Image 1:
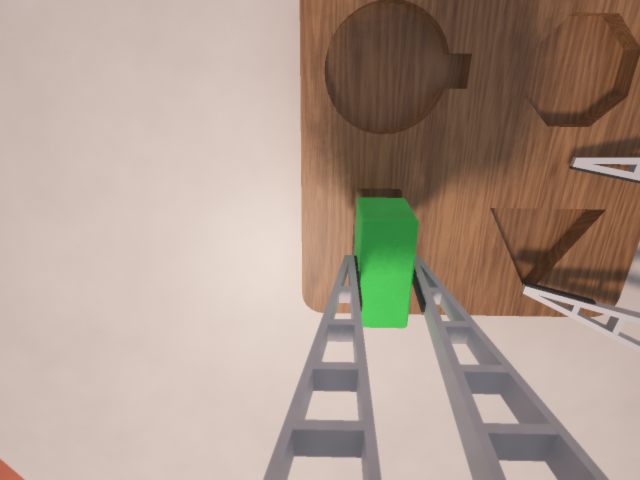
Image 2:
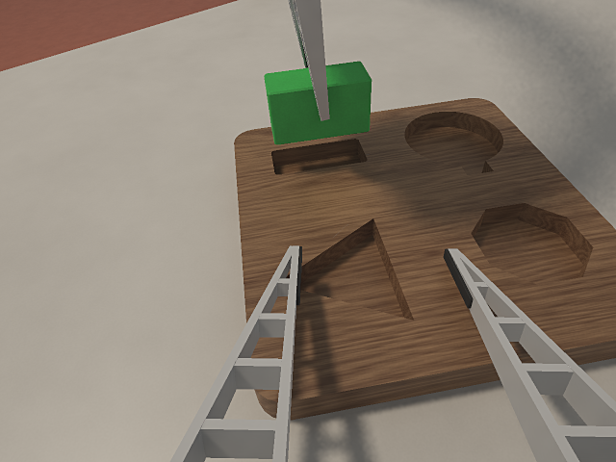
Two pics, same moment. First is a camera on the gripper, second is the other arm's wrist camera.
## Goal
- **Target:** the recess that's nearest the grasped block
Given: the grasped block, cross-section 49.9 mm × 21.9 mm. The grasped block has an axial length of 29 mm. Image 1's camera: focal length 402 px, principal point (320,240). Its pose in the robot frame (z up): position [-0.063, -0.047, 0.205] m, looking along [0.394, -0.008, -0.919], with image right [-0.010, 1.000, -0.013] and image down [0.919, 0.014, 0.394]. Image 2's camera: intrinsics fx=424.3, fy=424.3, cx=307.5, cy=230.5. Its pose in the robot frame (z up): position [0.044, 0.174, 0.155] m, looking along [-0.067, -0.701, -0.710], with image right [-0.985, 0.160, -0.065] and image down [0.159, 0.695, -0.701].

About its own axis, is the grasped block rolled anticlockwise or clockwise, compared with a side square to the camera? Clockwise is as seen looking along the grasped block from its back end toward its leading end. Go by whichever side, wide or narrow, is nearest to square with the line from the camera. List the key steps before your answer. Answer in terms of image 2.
Across its leading end, its midline runs from (274,134) to (363,121)
Square to the camera, that would run from (274,131) to (364,125)
So it's rolled about 9° anticlockwise
Final answer: Anticlockwise
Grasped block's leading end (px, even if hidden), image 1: (377,248)
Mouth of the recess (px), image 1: (375,237)
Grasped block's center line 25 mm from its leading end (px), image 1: (384,273)
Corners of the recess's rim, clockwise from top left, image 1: (354,188), (402,188), (393,281), (350,280)
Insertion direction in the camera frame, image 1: [0.01, -0.39, 0.92]
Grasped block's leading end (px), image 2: (319,128)
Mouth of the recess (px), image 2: (318,156)
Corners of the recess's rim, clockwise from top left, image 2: (270,151), (357,138), (368,161), (275,175)
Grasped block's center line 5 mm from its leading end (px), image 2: (318,119)
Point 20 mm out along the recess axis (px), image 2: (316,124)
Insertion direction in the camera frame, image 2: [0.07, 0.70, 0.71]
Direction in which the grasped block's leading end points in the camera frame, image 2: [0.06, 0.70, 0.71]
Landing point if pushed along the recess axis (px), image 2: (320,154)
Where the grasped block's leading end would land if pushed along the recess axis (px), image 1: (373,234)
